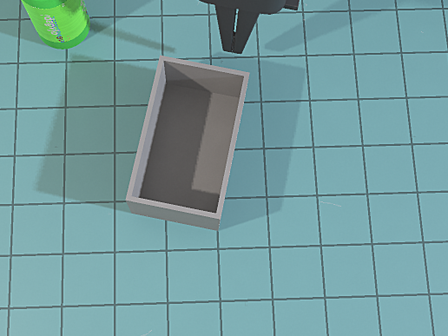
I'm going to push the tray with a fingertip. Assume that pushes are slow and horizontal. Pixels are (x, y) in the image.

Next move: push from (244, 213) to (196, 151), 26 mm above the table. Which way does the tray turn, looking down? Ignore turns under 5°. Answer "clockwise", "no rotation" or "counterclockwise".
clockwise
